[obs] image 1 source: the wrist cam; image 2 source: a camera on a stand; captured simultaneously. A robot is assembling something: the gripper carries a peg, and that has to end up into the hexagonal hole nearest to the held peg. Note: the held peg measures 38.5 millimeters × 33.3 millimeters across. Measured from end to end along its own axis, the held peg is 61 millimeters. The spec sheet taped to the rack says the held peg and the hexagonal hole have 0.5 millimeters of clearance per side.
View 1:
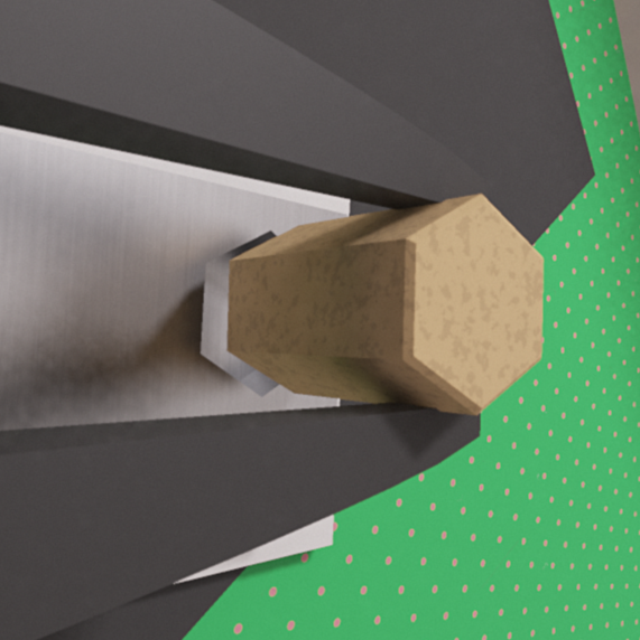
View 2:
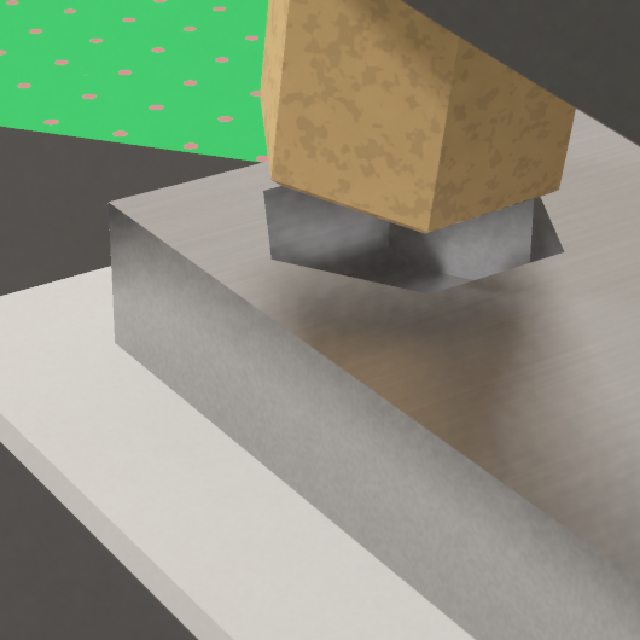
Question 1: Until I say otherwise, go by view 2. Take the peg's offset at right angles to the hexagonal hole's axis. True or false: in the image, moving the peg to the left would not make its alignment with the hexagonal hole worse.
False
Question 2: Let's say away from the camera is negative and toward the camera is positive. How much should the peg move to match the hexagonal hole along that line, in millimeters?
-0.6 mm
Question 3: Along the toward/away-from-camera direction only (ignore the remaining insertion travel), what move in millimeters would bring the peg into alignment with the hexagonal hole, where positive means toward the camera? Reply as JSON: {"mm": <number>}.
{"mm": -0.6}
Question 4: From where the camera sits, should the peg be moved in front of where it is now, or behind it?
behind
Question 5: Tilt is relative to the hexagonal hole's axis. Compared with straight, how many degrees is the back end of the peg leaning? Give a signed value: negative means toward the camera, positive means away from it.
-8°
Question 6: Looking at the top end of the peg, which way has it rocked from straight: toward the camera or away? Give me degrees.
Toward the camera, 8°
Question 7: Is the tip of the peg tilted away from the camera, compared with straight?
Yes
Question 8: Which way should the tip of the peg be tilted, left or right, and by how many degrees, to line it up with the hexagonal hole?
Right, 6 degrees
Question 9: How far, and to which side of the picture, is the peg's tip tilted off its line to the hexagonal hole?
6° to the left
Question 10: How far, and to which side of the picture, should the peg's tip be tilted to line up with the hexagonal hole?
6° to the right
